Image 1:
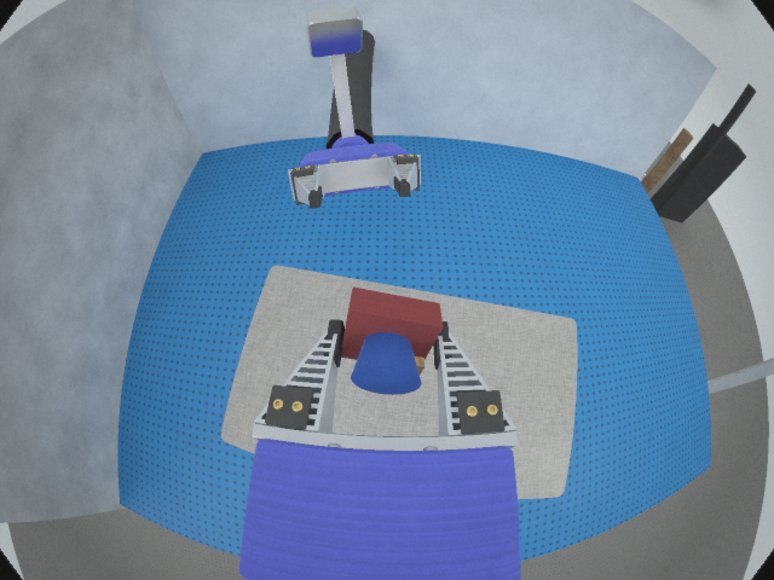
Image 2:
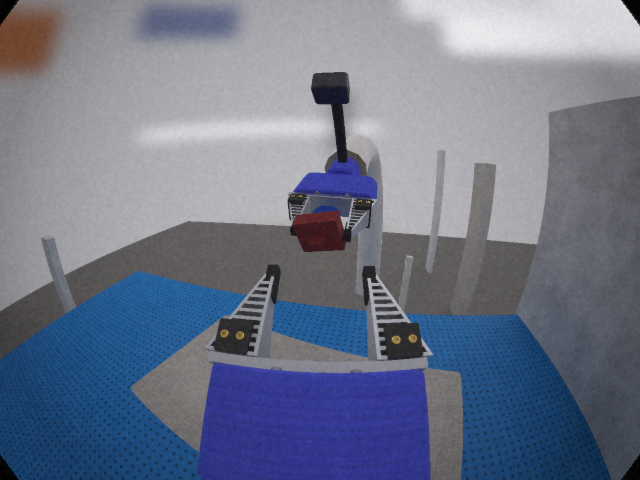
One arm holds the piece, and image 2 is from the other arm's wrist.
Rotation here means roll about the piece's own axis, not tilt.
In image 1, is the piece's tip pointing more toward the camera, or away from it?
Away
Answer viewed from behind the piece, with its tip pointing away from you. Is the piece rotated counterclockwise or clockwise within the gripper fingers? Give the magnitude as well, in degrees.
Clockwise, 14 degrees
